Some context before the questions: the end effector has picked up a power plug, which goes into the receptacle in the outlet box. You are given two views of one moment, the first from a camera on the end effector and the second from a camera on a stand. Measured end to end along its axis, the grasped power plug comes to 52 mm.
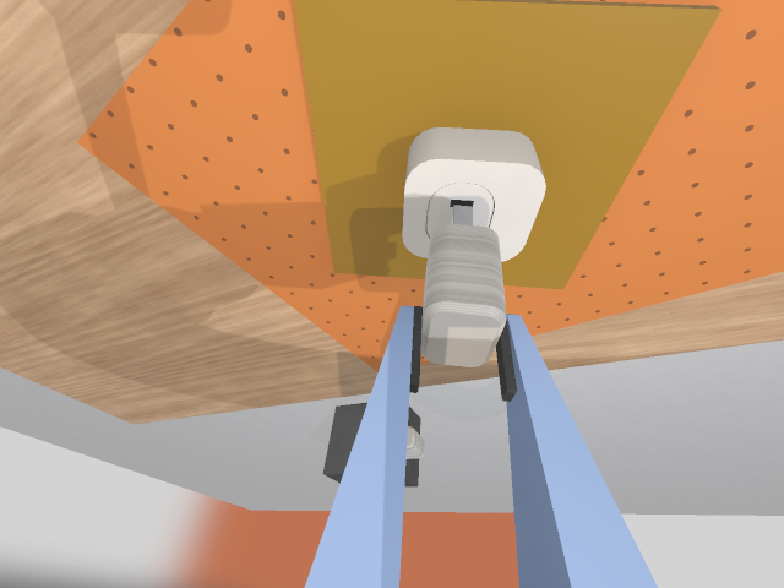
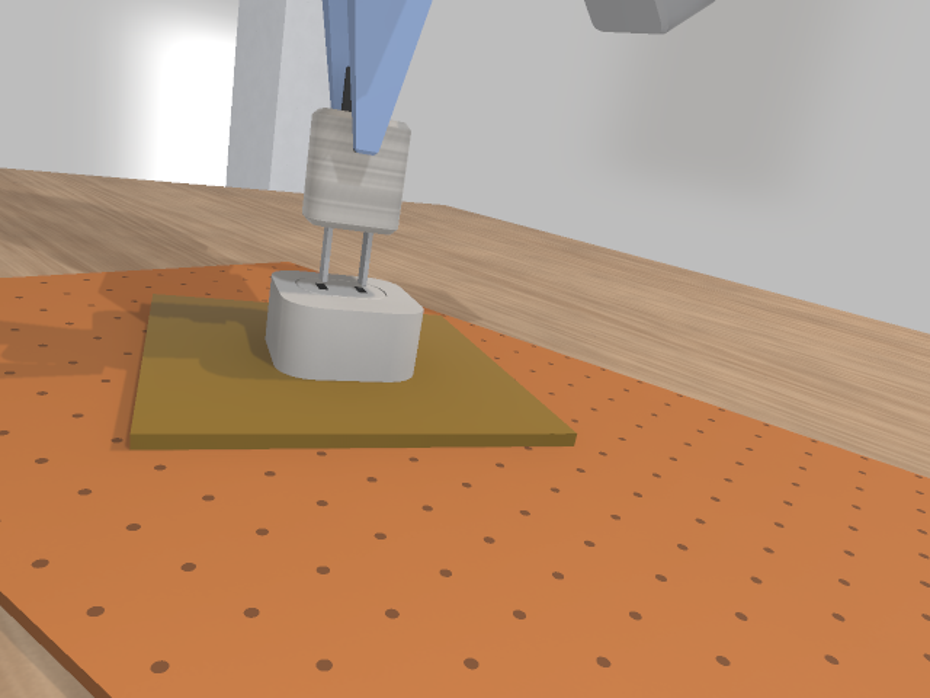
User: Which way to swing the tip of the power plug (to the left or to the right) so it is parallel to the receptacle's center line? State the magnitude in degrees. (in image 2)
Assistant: 0 deg
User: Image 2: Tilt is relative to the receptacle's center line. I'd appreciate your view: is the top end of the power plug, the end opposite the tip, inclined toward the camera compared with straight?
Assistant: No
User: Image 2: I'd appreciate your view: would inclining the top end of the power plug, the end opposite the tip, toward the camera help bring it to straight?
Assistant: Yes
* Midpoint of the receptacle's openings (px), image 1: (458, 218)
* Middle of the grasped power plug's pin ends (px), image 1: (459, 221)
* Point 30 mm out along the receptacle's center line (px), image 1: (462, 279)
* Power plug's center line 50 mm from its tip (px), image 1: (459, 337)
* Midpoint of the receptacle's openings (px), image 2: (341, 288)
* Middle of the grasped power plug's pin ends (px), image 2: (342, 282)
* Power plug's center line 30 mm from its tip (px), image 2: (353, 188)
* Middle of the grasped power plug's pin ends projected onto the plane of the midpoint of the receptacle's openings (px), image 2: (341, 288)
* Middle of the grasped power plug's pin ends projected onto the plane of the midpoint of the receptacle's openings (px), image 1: (459, 218)
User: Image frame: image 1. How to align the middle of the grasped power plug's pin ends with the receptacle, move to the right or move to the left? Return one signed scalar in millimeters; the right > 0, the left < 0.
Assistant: -0.3
